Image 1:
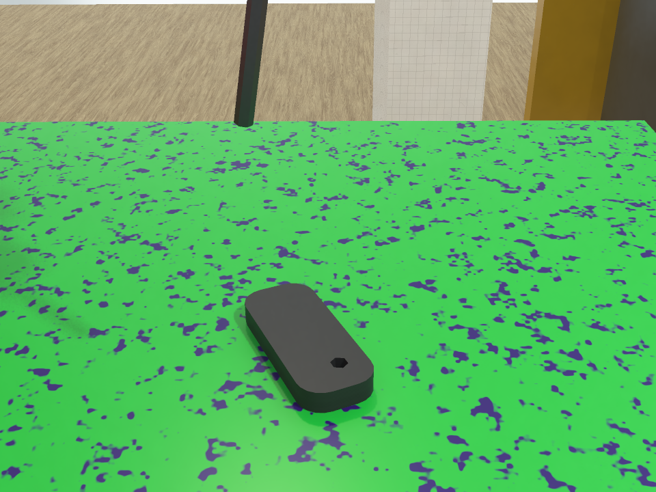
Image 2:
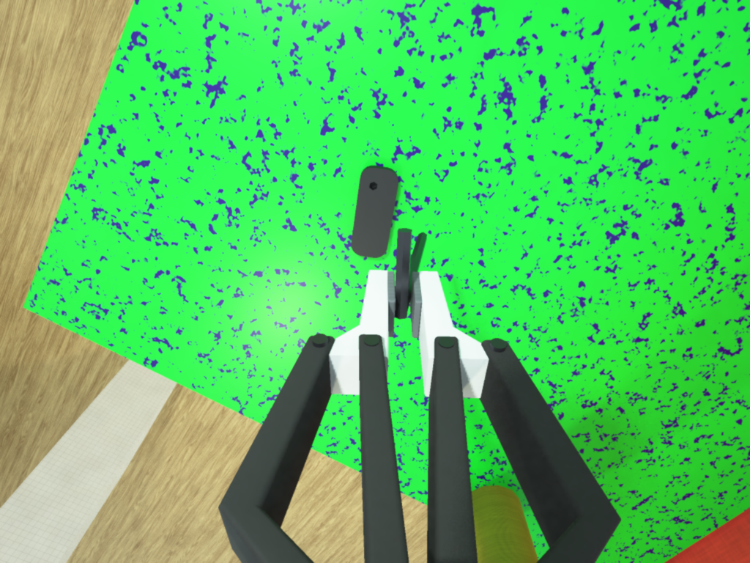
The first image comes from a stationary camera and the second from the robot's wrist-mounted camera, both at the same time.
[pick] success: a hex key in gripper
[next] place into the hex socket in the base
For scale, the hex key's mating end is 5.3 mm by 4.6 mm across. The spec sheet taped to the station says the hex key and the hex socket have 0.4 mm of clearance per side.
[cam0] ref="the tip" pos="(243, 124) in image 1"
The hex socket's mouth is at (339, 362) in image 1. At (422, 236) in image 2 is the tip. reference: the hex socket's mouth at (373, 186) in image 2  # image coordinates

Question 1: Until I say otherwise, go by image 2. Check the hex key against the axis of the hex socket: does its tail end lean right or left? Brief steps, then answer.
Tip at (422, 236)
50 mm back along its center line: (411, 272)
If it were straight, that would be at (432, 277)
The difference has a component of 20.3 px left
At about 2.37 px/mm, that's 20.3 / 2.37 = 8.6 mm
Its tail end leans asin(8.6 / 50) = 10° that way, so its tip points right
Answer: left
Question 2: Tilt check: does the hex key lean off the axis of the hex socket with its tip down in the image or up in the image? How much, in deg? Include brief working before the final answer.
Tip at (422, 236)
50 mm back along its center line: (411, 272)
If it were straight, that would be at (432, 277)
The difference has a component of 3.5 px up in the image
At about 2.14 px/mm, that's 3.5 / 2.14 = 1.6 mm
Its tail end leans asin(1.6 / 50) = 2° that way, so its tip points down in the image
Answer: 2° down
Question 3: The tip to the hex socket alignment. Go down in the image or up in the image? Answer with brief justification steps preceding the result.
Tip at (422, 236), hex socket at (373, 186)
Gap along the axis ≈ 89.0 mm
Pushed straight in, it lands at (412, 192)
Its miss has a component of 6.4 px down in the image
Scale that way ≈ 1.4 px/mm
Offset = 6.4 / 1.4 = 4.6 mm
Answer: up
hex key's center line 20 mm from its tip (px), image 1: (251, 50)
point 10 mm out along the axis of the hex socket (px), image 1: (339, 338)
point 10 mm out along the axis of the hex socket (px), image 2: (373, 189)
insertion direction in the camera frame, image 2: [0.02, -0.43, 0.90]
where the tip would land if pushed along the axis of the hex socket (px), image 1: (259, 384)
